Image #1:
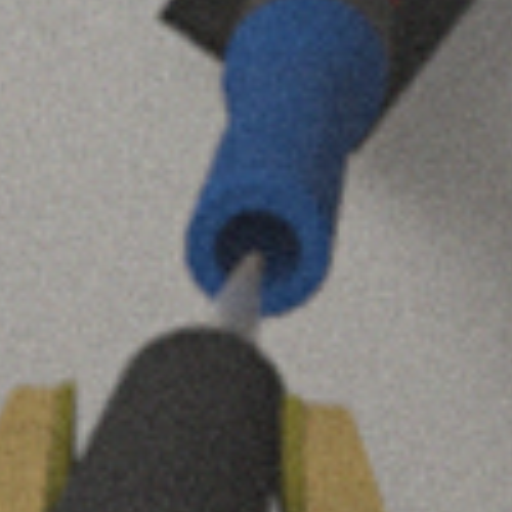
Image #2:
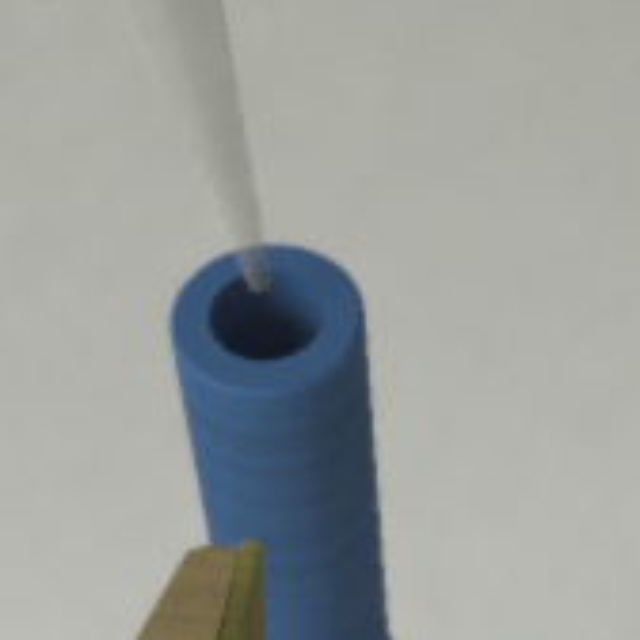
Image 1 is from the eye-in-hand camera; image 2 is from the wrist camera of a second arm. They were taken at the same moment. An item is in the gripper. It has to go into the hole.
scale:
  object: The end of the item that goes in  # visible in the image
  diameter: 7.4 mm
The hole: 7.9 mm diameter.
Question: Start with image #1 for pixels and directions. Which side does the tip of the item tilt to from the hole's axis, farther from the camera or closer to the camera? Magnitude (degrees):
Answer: Farther, 6 deg
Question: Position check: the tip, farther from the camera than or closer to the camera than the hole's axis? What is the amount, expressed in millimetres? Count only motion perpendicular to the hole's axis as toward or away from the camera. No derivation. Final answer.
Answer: Closer, 0.2 mm
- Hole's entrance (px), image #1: x=257, y=251
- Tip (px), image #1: x=254, y=262
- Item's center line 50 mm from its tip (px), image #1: x=189, y=446
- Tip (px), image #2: x=260, y=283
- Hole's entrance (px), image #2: x=266, y=314
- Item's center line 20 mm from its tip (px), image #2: x=196, y=68
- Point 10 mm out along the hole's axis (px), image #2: x=253, y=217
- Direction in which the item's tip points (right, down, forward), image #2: [0.17, 0.61, 0.77]
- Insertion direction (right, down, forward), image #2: [0.06, 0.61, 0.79]
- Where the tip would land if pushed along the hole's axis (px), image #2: x=264, y=314
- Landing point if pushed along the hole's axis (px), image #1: x=257, y=249
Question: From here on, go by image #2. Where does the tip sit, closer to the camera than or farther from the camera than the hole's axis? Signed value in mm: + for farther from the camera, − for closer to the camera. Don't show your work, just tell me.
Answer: 0.1
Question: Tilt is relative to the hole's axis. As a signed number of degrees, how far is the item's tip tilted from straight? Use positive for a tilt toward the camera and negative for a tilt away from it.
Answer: +2°
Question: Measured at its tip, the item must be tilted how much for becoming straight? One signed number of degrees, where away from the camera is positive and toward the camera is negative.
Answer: +2°
